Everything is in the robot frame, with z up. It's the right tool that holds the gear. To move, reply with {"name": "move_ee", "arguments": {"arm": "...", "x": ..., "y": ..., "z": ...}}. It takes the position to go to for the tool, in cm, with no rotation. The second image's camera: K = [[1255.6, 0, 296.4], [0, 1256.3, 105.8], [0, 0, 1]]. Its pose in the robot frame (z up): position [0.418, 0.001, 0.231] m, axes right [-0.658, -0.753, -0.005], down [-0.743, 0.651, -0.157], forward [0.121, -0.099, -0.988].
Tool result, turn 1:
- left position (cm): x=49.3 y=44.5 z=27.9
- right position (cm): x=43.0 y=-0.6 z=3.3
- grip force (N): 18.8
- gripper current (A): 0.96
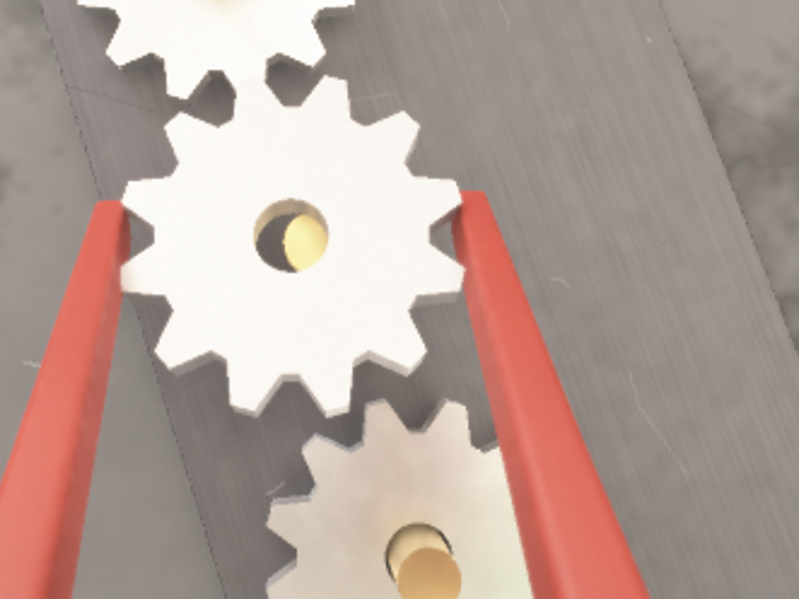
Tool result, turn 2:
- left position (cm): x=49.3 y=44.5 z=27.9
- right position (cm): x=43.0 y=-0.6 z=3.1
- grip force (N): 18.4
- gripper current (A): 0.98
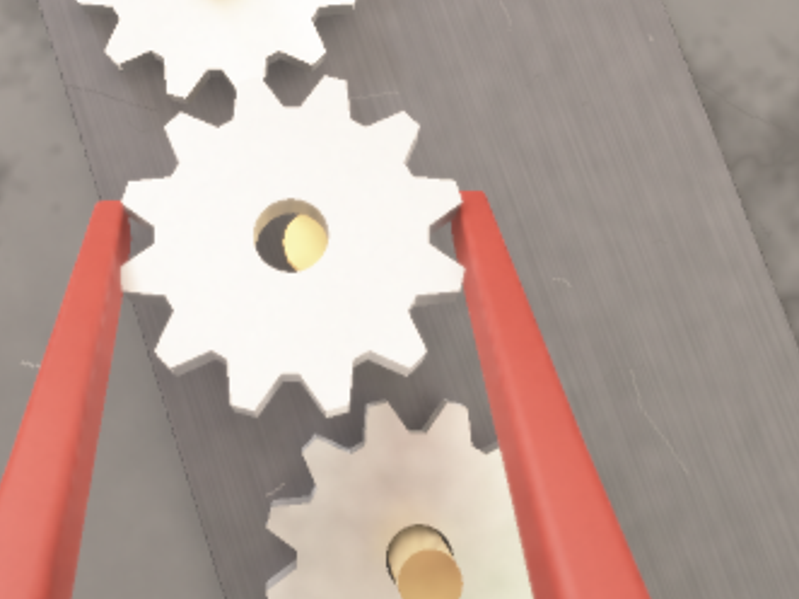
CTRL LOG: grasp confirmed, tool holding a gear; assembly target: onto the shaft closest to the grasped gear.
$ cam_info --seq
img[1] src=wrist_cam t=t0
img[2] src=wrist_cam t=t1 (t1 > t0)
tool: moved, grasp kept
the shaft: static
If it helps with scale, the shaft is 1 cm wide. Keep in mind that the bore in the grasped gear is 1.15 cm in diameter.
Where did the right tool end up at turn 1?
x=43.0 y=-0.6 z=3.3

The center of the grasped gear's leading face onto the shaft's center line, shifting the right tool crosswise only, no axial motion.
{"name": "move_ee", "arguments": {"arm": "right", "x": 42.9, "y": -1.0, "z": 3.1}}

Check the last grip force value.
18.4 N
